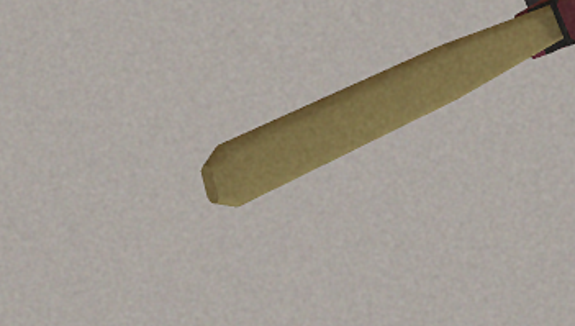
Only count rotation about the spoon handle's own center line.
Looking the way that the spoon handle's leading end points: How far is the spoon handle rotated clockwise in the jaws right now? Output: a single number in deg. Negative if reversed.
-14
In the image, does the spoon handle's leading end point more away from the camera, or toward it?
Toward
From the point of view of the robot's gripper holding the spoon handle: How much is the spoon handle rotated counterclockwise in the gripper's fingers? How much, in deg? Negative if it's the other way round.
14
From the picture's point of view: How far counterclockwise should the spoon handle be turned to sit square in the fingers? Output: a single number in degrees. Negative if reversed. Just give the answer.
14
